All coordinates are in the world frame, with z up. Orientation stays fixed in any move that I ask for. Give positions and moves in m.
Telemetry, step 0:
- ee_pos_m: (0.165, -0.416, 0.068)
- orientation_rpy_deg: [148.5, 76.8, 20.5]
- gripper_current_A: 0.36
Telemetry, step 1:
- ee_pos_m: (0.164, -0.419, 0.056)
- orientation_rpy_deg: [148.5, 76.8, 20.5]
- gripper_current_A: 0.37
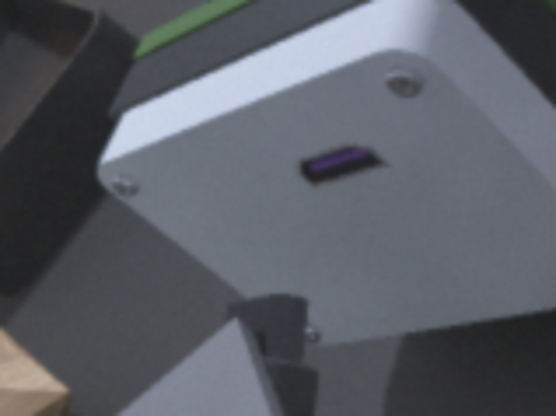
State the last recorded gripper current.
0.37 A
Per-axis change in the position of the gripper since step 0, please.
(-0.001, -0.003, -0.012)
